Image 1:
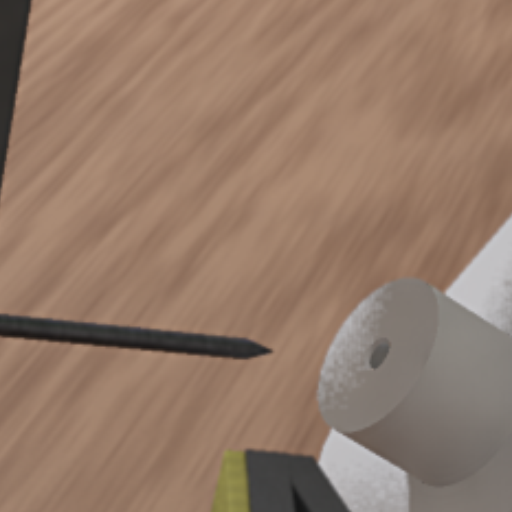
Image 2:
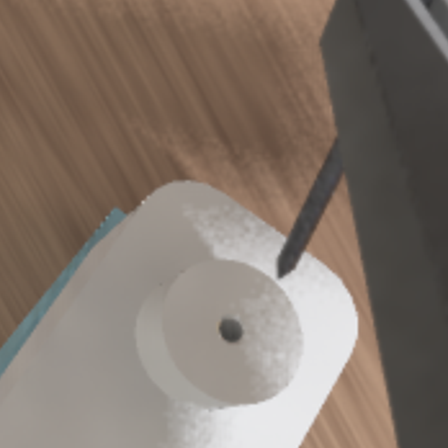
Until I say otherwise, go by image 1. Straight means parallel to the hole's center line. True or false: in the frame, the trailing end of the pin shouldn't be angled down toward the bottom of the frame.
True
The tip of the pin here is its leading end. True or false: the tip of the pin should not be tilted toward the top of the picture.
True
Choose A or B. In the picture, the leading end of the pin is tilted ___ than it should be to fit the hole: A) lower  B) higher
B
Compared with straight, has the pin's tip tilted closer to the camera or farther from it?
Farther from the camera.
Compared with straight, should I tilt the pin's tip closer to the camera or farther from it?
Closer to the camera.
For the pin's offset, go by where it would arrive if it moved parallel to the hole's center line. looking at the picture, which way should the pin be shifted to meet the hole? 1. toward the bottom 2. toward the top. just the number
2
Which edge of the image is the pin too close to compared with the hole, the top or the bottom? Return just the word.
bottom
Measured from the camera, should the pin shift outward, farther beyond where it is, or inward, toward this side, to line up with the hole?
Inward
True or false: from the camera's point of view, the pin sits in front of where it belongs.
False
